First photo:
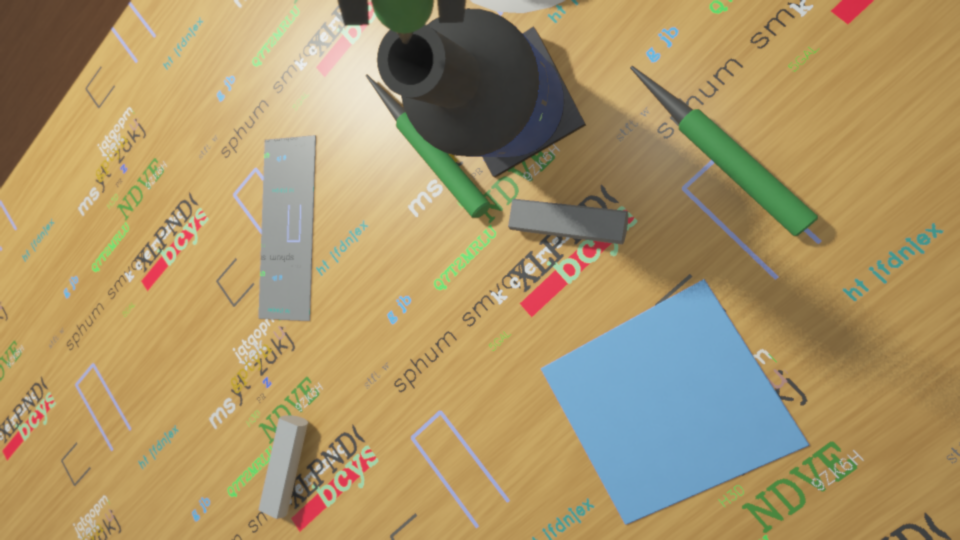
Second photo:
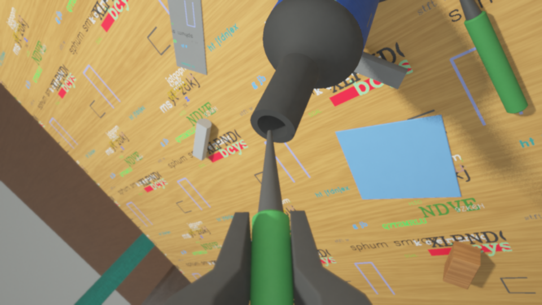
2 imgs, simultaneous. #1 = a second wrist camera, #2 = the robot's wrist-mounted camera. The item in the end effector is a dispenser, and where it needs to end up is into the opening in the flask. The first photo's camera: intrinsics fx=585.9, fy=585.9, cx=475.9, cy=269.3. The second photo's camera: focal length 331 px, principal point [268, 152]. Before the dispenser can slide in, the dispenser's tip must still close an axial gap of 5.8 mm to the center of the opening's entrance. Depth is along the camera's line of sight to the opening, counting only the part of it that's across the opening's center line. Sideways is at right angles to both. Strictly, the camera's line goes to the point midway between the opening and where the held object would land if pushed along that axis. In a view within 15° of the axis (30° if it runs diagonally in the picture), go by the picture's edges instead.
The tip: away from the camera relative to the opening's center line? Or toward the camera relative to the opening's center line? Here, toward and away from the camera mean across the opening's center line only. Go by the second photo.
Toward
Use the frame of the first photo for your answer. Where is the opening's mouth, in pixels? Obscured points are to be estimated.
[410, 59]
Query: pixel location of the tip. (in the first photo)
[405, 40]
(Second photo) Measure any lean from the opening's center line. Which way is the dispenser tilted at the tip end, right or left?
Left
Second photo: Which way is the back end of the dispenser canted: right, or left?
It's canted right.
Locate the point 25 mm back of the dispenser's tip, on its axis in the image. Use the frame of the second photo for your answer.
[270, 185]
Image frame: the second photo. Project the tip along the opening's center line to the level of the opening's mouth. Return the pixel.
[274, 121]
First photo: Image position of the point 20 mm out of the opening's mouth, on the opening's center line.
[380, 46]
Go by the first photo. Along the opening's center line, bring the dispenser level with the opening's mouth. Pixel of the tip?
[413, 44]
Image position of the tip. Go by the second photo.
[269, 131]
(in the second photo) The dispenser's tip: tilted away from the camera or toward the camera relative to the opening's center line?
Away
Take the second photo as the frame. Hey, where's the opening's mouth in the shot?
[272, 127]
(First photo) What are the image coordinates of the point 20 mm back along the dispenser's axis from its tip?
[404, 22]
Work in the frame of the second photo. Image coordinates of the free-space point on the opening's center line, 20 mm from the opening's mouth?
[254, 164]
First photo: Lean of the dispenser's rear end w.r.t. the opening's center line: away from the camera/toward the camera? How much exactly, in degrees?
18.4 deg toward
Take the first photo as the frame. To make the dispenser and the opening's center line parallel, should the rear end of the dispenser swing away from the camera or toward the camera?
Away
